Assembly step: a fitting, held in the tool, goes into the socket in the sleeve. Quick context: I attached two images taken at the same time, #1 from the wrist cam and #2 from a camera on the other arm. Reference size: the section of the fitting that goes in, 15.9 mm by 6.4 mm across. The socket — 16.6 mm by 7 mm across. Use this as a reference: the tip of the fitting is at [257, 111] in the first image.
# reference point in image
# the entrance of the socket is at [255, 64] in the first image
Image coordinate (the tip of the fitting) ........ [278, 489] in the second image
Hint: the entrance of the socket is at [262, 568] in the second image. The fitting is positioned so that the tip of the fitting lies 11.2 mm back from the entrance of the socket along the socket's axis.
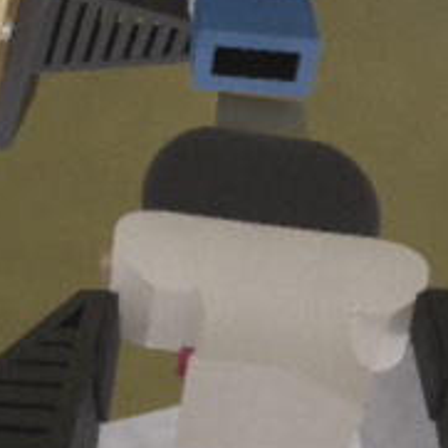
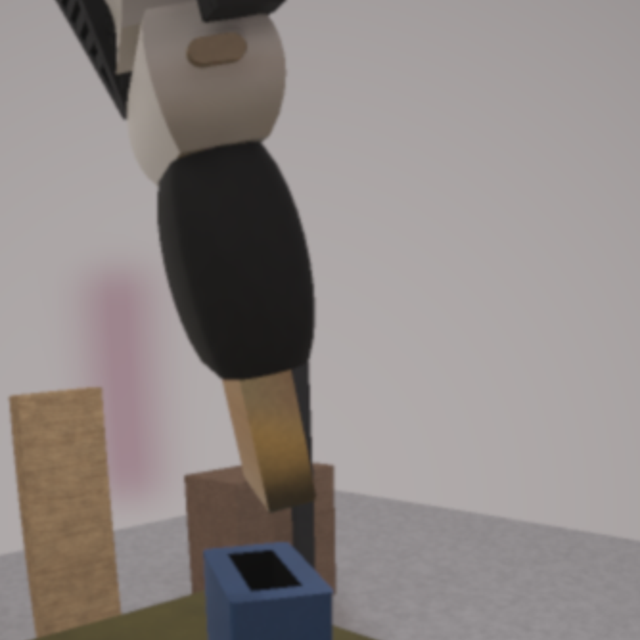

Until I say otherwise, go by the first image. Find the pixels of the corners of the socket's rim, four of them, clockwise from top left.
[214, 45], [301, 52], [295, 82], [209, 75]

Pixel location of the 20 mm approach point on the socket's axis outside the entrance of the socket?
[263, 132]

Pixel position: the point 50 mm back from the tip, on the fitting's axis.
[265, 279]

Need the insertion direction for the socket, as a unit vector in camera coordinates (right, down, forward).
[-0.04, -0.58, 0.82]

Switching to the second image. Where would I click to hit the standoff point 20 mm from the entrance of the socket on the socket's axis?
[258, 426]

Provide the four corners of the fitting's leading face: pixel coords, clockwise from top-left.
[246, 480], [285, 469], [315, 500], [269, 513]

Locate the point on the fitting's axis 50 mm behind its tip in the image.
[195, 122]

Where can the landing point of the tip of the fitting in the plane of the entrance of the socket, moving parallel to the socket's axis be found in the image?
[280, 567]

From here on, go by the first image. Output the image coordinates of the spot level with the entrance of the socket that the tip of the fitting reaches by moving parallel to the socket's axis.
[253, 74]

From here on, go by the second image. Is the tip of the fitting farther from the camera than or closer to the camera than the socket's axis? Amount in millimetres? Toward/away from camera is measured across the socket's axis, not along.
Farther, 0.5 mm

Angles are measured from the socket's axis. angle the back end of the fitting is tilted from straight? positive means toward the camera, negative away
+7.1°

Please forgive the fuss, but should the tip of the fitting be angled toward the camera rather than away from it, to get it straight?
Yes

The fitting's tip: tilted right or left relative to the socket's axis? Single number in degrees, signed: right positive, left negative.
10.3

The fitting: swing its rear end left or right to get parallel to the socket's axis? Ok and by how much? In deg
Right, 10.3°

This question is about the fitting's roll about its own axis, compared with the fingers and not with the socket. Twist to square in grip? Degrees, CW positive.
-8.9°

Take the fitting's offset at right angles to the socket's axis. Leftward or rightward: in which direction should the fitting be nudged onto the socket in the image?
Leftward

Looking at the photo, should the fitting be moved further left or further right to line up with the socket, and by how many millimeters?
Further left, 2.5 mm

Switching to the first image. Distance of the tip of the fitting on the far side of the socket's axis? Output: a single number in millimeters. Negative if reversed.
2.4

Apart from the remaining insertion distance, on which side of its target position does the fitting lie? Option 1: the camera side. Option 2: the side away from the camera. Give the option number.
2
